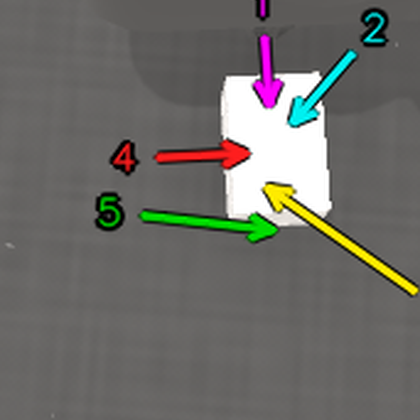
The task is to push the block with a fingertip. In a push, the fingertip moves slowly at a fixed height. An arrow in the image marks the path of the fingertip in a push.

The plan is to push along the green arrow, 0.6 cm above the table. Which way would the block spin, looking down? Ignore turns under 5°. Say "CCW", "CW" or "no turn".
CCW

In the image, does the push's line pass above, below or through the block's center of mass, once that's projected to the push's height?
Below it

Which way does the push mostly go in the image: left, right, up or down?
right
